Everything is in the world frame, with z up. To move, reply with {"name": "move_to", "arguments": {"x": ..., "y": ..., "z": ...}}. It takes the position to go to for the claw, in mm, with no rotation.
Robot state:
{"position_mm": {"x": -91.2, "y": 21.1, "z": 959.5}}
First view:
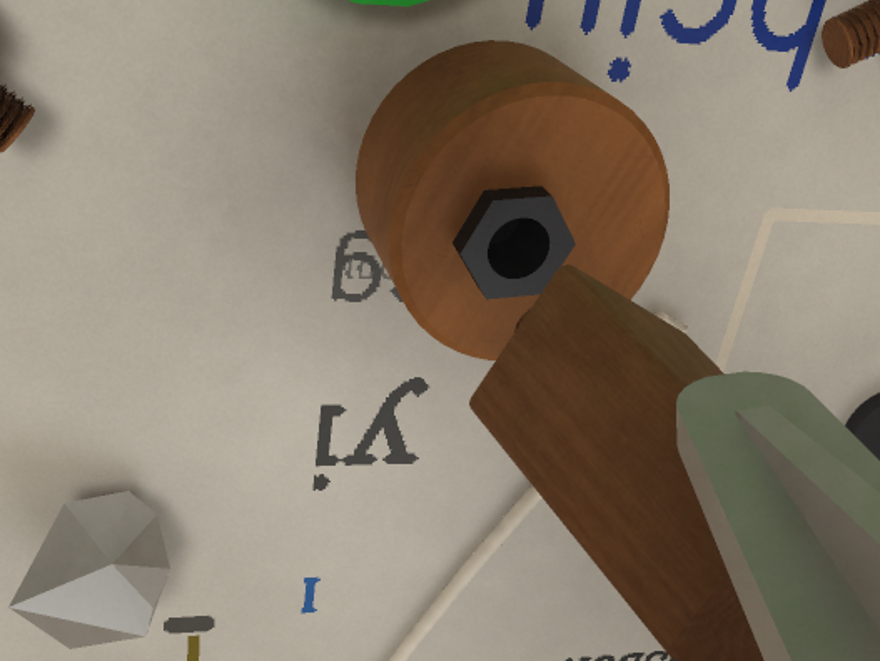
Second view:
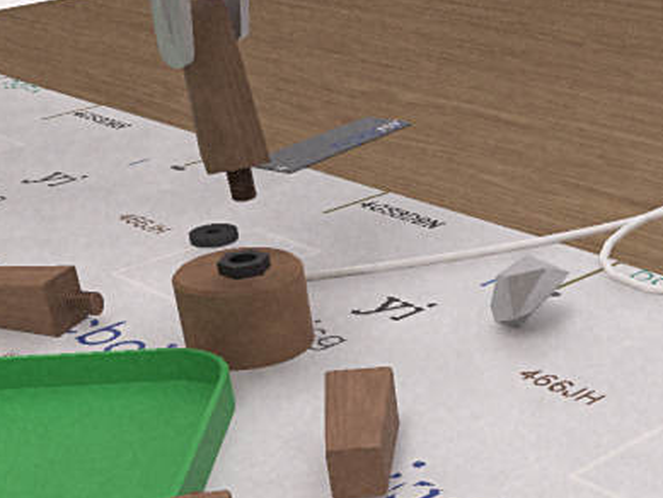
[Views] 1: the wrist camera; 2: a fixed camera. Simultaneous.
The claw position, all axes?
{"x": -91.2, "y": 21.1, "z": 959.5}
